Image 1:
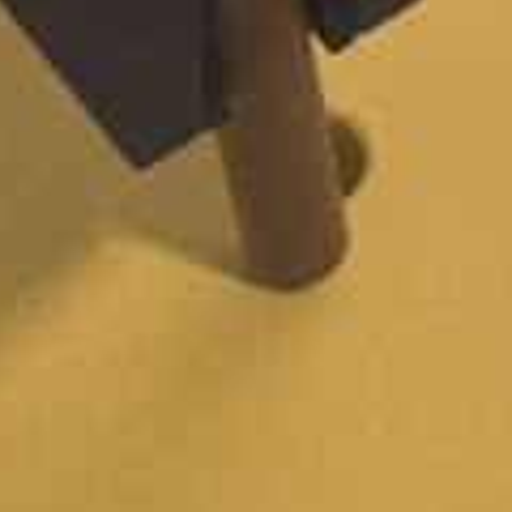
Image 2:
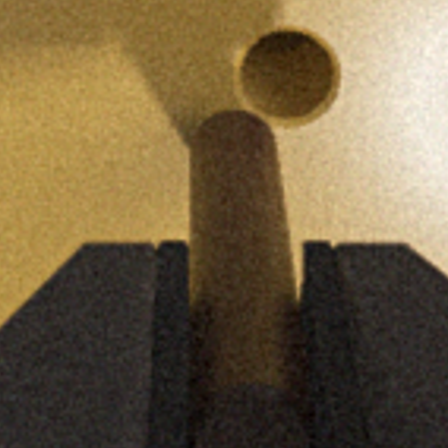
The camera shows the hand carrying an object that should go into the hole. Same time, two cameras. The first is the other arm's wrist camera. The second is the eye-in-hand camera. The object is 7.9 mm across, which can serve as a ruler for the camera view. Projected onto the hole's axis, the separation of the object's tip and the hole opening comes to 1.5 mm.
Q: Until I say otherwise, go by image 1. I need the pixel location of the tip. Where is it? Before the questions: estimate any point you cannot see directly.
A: [296, 242]
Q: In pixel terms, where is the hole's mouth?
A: [308, 159]
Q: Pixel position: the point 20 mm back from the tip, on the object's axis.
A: [267, 111]
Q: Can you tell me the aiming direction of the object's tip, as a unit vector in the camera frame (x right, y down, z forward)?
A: [0.15, 0.42, 0.90]
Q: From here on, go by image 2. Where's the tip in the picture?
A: [233, 148]
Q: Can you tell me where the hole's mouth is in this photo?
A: [287, 77]
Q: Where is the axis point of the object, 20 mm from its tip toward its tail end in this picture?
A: [240, 255]
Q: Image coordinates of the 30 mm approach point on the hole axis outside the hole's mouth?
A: [313, 231]
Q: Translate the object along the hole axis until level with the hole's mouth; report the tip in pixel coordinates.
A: [233, 141]
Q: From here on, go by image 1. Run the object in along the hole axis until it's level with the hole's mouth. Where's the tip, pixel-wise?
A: [298, 251]
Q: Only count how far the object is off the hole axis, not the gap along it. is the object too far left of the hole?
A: yes
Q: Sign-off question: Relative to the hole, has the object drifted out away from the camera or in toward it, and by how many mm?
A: In toward the camera, 7.5 mm
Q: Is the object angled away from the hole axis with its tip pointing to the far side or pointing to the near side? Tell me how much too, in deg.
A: 0 degrees
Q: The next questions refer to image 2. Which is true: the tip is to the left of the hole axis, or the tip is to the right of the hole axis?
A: left
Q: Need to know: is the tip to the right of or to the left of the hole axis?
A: left
